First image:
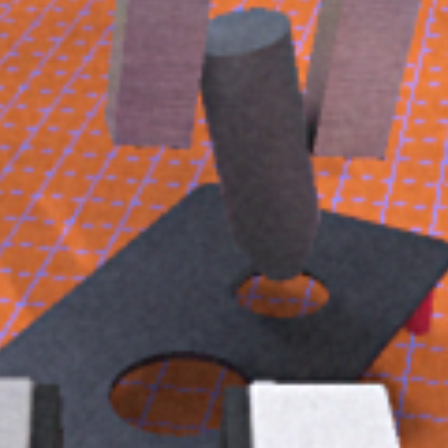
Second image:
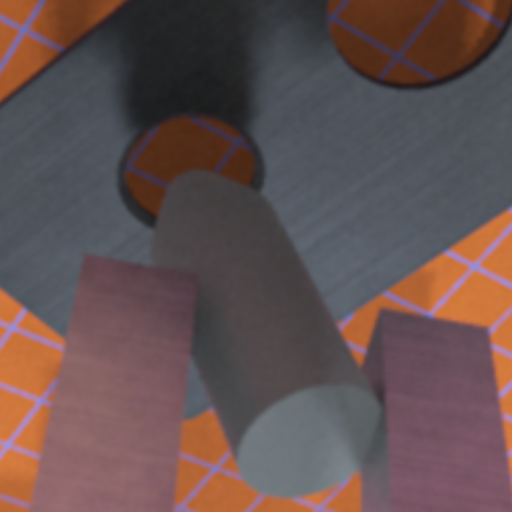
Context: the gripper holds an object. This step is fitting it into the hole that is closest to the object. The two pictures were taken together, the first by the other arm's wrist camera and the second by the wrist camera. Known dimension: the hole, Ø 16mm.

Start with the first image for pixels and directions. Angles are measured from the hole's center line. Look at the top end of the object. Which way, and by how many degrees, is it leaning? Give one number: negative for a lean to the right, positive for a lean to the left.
+10°
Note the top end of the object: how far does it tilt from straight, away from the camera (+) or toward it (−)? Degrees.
-3°
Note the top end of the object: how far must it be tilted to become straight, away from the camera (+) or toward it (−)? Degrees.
3°
